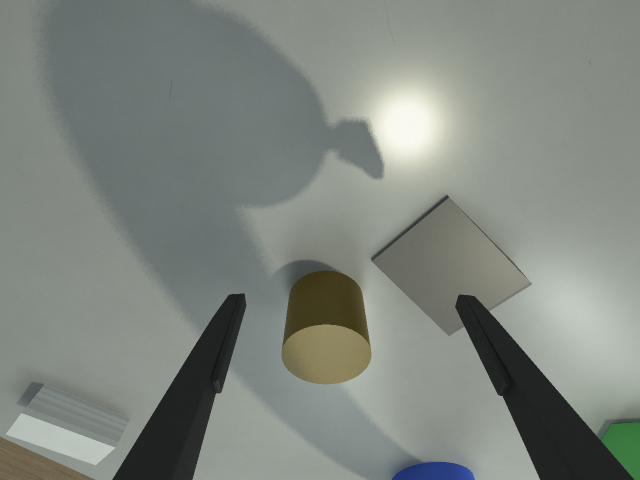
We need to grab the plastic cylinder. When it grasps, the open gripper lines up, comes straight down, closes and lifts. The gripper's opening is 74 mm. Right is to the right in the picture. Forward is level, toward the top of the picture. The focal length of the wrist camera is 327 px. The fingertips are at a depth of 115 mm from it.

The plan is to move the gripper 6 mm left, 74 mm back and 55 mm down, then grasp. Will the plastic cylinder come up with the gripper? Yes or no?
Yes
